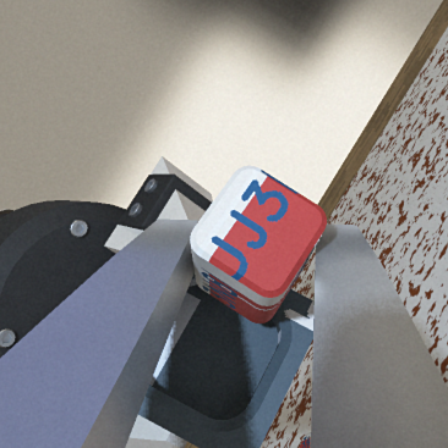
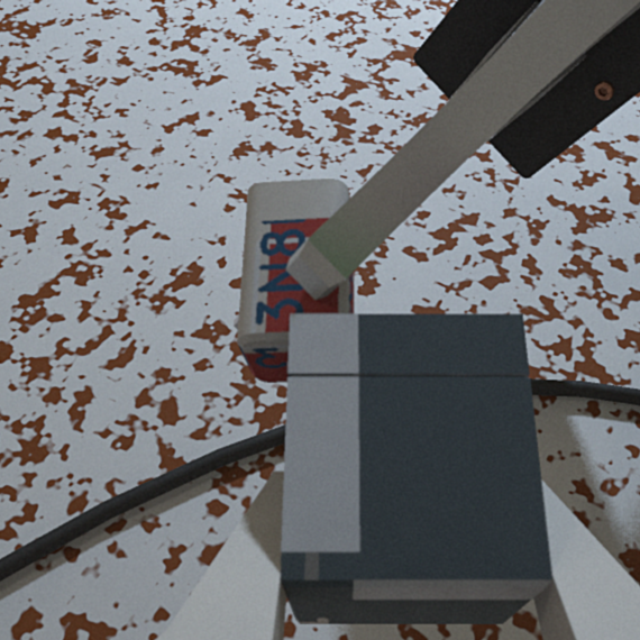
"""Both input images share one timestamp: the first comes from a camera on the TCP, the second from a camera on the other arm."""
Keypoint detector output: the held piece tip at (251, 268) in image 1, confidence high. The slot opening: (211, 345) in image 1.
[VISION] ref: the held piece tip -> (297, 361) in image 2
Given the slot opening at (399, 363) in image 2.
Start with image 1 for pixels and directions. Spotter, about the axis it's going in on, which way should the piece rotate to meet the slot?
Counterclockwise
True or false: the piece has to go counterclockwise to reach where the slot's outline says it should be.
True.
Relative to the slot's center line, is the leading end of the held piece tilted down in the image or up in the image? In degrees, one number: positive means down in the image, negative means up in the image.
0
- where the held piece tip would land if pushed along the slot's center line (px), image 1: (251, 269)
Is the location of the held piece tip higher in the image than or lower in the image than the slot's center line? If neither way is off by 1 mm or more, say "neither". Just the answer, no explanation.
higher
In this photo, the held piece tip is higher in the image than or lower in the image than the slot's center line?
higher
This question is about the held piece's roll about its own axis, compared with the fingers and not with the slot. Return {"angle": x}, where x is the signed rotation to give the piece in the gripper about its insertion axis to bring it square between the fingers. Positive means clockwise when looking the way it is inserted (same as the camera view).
{"angle": -30}
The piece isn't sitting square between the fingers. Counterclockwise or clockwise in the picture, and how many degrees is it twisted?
Clockwise, 30°
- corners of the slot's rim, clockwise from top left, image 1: (189, 265), (292, 320), (235, 431), (126, 372)
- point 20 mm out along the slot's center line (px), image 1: (210, 331)
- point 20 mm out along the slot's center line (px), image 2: (396, 255)
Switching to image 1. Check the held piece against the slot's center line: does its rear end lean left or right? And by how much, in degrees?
0 degrees
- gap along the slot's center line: 0.1 mm
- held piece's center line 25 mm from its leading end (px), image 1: (258, 235)
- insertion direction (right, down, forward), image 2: [0.00, 0.89, -0.46]
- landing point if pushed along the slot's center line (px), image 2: (297, 362)
